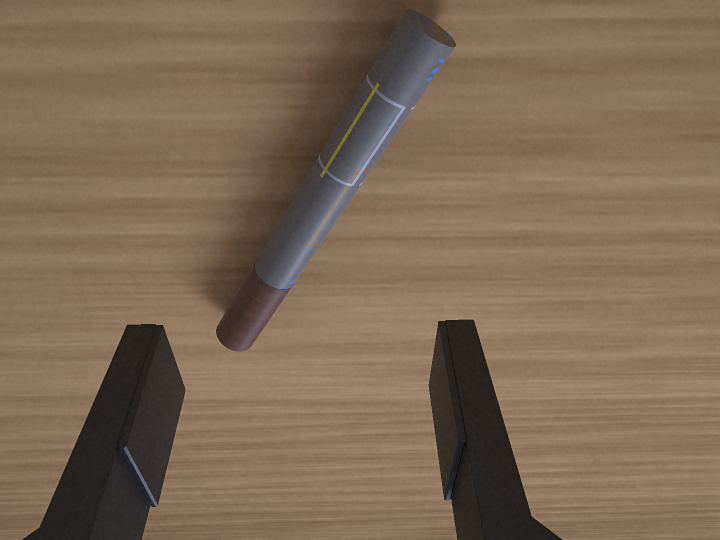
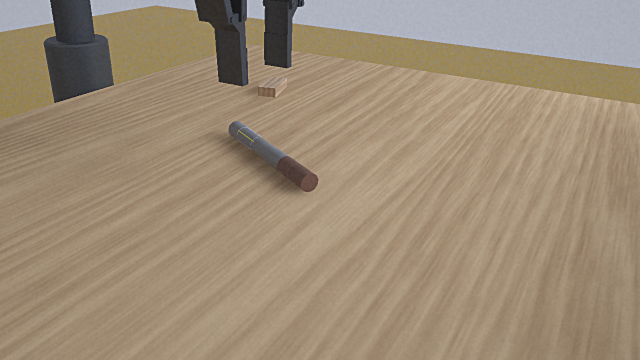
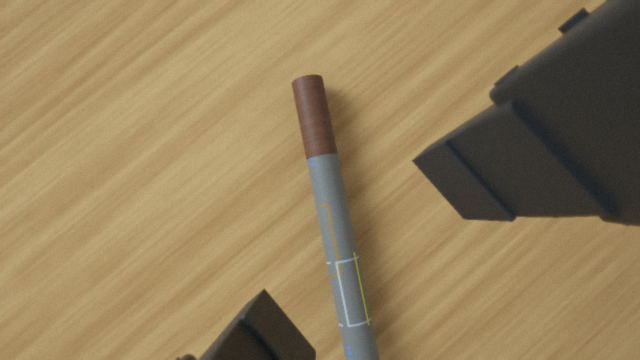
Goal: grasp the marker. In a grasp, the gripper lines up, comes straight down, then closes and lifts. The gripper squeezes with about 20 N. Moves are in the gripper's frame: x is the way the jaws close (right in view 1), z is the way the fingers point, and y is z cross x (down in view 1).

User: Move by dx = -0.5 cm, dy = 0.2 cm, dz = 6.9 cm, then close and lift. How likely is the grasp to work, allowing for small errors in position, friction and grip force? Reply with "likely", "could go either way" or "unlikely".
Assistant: could go either way

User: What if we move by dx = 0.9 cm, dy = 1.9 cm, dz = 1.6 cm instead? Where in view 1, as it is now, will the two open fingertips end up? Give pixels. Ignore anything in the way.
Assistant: (236, 354) and (452, 351)

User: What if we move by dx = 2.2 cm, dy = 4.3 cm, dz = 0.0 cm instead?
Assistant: (287, 452) and (495, 448)
